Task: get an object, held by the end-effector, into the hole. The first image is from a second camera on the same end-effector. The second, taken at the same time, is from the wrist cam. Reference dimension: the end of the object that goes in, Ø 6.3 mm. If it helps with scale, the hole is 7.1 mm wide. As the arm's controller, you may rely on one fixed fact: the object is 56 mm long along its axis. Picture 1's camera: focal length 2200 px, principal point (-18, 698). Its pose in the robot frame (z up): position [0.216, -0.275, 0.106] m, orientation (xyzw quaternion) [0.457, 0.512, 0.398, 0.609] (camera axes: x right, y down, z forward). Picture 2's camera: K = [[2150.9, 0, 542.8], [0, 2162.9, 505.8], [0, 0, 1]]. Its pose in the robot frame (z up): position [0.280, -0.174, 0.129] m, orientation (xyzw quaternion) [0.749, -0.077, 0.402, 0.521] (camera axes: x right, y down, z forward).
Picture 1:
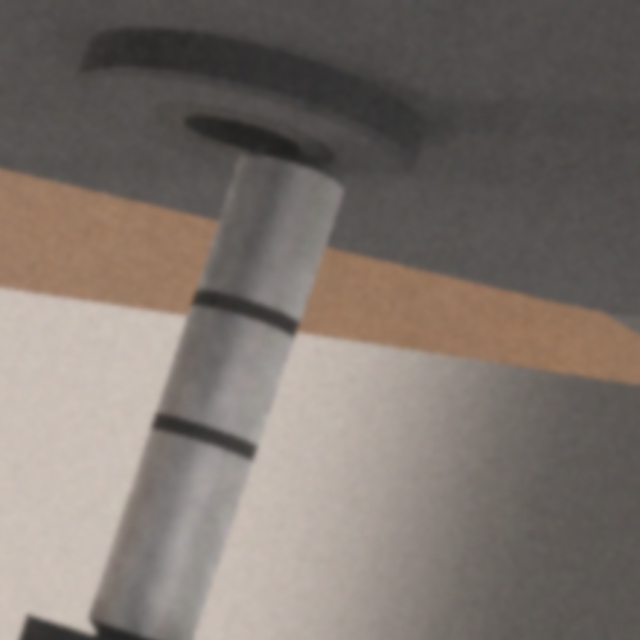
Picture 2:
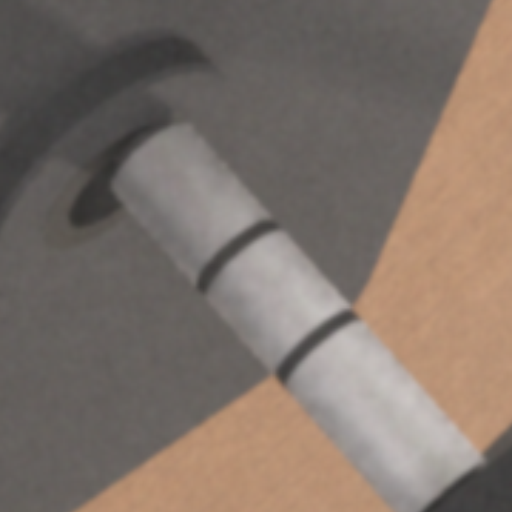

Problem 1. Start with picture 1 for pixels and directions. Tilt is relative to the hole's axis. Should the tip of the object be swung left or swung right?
It should be swung left.
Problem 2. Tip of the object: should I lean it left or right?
Left.
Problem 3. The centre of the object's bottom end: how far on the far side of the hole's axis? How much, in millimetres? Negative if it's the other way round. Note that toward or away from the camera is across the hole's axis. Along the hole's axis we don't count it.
1.4
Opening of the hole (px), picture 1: (242, 134)
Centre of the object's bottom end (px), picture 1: (296, 159)
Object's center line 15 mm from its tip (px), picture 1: (214, 405)
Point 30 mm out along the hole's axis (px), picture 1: (105, 638)
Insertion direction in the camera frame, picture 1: [0.26, -0.96, -0.06]
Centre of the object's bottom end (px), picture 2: (142, 147)
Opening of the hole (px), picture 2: (111, 187)
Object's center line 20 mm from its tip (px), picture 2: (351, 385)
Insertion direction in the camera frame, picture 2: [-0.68, -0.72, 0.13]
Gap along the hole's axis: 0.3 mm
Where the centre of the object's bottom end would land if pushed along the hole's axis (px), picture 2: (139, 144)
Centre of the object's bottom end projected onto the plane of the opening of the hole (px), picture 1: (298, 154)
